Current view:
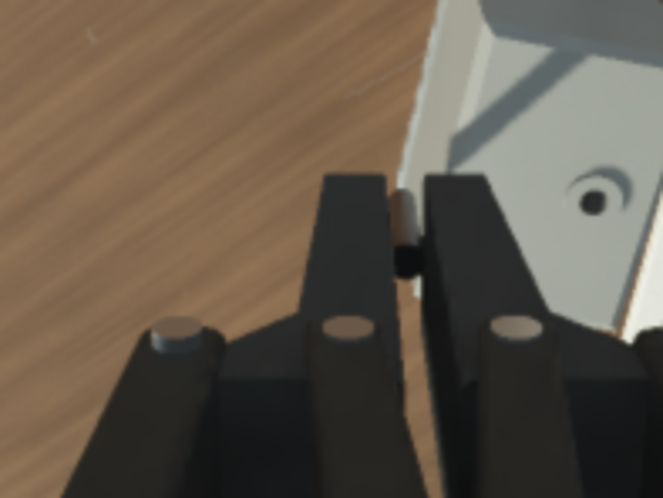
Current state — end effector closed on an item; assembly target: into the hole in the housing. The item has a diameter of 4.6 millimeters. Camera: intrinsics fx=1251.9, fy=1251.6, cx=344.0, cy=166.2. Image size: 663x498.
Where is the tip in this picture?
(401, 201)
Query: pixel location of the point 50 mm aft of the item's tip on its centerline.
(405, 250)
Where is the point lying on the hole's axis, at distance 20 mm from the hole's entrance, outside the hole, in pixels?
(617, 260)
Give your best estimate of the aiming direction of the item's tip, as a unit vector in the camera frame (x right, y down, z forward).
[0.04, -0.09, 0.99]
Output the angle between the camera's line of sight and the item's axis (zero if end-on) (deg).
7°
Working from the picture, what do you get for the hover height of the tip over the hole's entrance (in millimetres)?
2 mm
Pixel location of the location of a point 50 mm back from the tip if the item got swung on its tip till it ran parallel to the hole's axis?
(416, 370)
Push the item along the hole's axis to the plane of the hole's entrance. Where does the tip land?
(401, 197)
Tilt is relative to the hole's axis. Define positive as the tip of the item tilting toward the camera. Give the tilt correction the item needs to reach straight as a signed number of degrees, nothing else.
19
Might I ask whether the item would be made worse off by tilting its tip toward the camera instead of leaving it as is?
No
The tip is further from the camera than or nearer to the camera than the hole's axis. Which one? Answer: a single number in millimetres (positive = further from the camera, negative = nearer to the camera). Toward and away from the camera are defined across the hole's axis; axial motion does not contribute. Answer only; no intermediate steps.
-9
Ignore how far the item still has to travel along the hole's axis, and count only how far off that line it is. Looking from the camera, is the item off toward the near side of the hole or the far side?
Near side
